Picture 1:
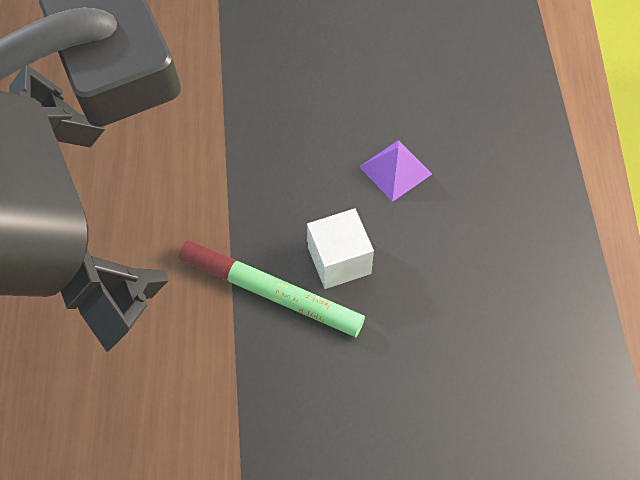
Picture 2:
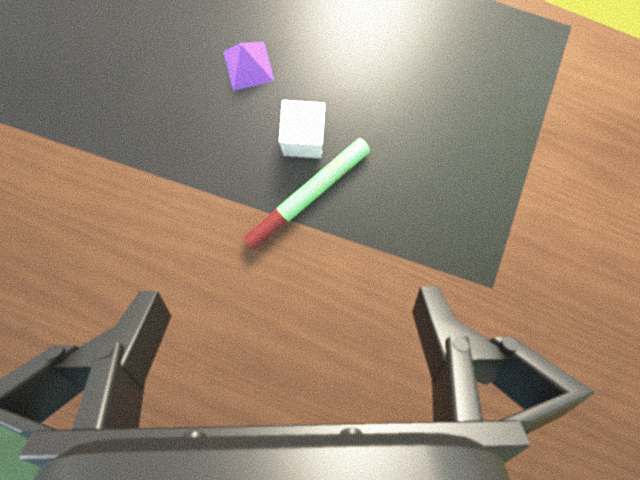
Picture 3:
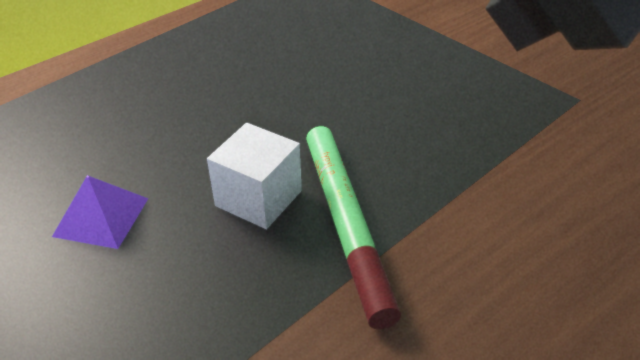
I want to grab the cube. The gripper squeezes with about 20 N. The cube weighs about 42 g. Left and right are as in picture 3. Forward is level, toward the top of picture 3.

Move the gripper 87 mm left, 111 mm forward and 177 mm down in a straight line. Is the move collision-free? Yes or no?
No
